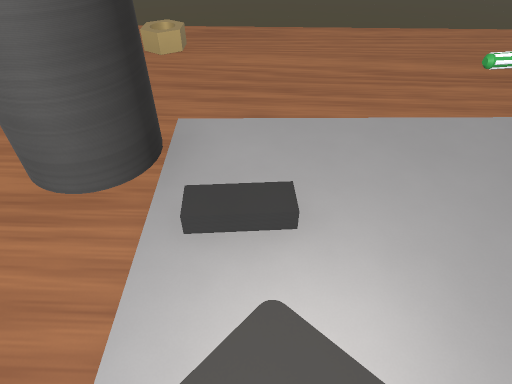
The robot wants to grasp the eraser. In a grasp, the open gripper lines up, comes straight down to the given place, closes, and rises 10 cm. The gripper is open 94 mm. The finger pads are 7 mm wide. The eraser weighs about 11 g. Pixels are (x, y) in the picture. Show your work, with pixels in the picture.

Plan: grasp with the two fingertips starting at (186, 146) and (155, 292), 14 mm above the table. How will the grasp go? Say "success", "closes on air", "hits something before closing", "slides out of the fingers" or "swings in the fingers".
Way in: clear.
Between the pads: nothing. They close 2 mm short of it.
Answer: closes on air
